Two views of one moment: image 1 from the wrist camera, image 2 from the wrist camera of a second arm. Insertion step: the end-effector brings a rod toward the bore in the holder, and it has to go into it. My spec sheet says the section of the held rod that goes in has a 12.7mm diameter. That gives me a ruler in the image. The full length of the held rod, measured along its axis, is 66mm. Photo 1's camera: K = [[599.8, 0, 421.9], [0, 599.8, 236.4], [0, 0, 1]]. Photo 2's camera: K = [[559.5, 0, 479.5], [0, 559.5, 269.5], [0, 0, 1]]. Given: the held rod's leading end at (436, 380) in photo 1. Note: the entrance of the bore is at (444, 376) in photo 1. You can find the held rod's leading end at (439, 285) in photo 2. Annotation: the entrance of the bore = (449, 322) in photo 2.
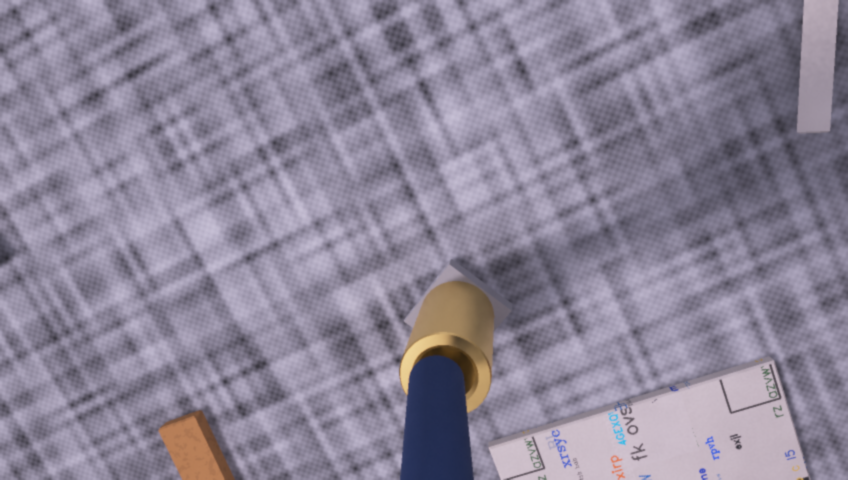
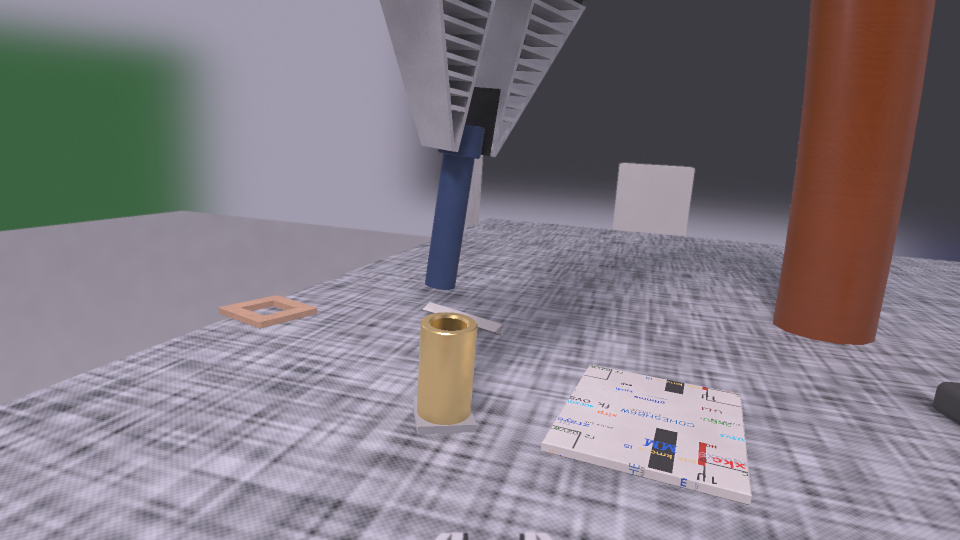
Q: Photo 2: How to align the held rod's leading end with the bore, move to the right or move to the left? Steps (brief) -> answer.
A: Tip at (439, 285), bore at (449, 322)
Gap along the axis ≈ 14.7 mm
Pushed straight in, it lands at (438, 318)
Its miss has a component of 11.3 px to the left
Scale that way ≈ 2.38 px/mm
Offset = 11.3 / 2.38 = 4.7 mm
Final answer: right
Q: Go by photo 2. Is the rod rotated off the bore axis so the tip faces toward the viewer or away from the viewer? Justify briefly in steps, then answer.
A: If it were straight, the rod would be seen about 71° from end-on
It's seen about 75° from end-on
Its back end leans 75 - 71 = 4° away from the viewer, so its tip points toward the viewer
Final answer: toward
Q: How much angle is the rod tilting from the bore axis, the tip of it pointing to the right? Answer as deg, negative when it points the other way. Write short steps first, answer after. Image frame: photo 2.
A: Tip at (439, 285)
50 mm back along its center line: (457, 164)
If it were straight, that would be at (446, 164)
The difference has a component of 11.1 px to the right
At about 2.55 px/mm, that's 11.1 / 2.55 = 4.4 mm
Its back end leans asin(4.4 / 50) = 5° that way, so its tip points to the left
Final answer: -5
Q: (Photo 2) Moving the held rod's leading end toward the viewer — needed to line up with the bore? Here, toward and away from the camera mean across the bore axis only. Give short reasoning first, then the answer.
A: Photo 2: tip at (439, 285), bore at (449, 322)
Photo 1: tip at (436, 380), bore at (444, 376)
Let g be the gap along the axis, d the offset away from photo 2's camera, and s the offset to the right in photo 2
s ≈ -4.8 mm
In photo 2 it looks 15.2 mm out along the axis: 0.92 g + 0.39 d = 15.2
In photo 1 it looks 1.5 mm out along the axis: 0.46 g - 0.74 d + 0.49 s = 1.5
Solving: g = 14.8 mm, d = 4.0 mm
Final answer: yes
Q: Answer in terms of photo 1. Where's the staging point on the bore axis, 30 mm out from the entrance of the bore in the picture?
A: (431, 443)
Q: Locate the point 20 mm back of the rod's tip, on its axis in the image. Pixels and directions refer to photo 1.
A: (436, 430)
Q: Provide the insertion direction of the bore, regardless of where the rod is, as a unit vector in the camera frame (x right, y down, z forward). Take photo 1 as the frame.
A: [0.13, -0.24, 0.96]
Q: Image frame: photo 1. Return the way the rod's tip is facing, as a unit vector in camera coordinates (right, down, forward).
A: [0.02, -0.25, 0.97]
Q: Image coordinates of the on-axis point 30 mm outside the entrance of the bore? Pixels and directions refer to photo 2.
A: (453, 253)
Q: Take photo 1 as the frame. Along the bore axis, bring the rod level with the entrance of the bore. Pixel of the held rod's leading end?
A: (442, 353)
